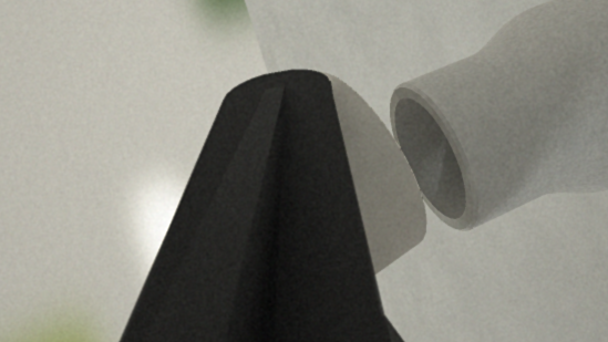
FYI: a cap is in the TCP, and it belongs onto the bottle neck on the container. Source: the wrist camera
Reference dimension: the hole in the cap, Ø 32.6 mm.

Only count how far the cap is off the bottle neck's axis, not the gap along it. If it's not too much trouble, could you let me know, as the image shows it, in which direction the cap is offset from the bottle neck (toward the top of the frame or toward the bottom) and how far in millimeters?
Toward the top of the frame, 4.9 mm
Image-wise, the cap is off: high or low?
High
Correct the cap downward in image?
Yes
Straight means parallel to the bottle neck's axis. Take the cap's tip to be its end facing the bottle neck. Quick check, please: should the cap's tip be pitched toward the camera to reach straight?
Yes
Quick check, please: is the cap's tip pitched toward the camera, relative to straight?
No
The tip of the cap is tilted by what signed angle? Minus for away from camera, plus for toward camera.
-5°
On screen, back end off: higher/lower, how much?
Lower, 9°
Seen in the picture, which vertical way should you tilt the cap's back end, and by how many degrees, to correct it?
Up, 9°
